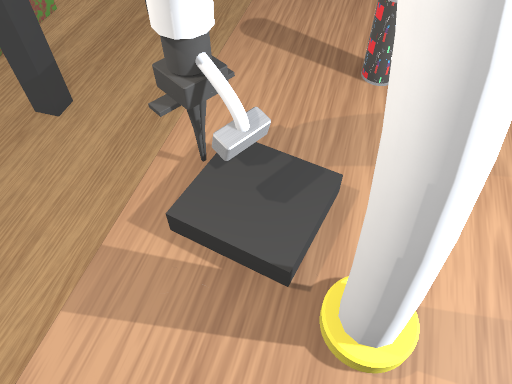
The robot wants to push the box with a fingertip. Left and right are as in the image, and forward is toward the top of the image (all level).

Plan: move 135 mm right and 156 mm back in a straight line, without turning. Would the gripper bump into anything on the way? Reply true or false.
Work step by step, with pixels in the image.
Path of the gripper's tip: (204, 160) to (322, 269)
Height above the table: 10 mm to 10 mm
After 18 mm, a finger hits the box at (214, 155).
Answer: true
